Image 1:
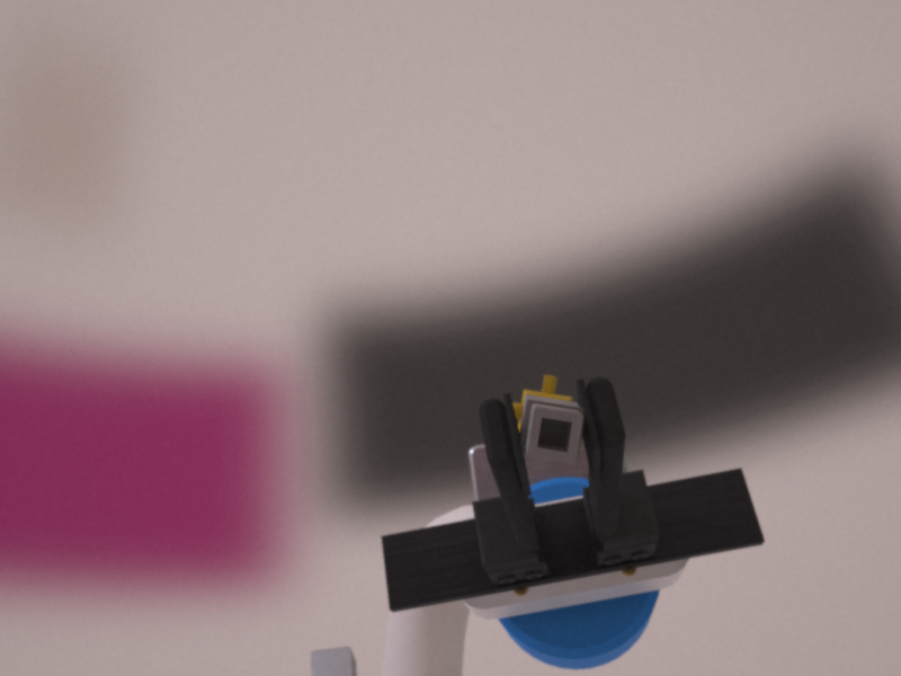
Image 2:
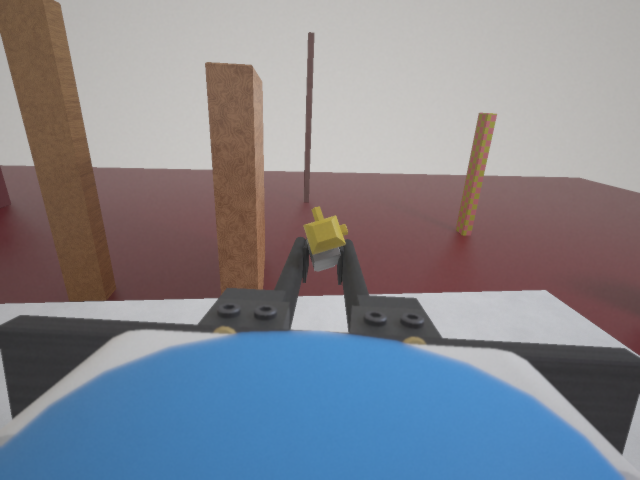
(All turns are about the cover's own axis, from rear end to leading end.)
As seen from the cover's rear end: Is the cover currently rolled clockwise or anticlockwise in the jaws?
Anticlockwise
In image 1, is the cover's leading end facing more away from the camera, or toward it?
Toward
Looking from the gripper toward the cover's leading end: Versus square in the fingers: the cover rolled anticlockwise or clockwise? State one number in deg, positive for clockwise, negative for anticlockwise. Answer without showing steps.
-20
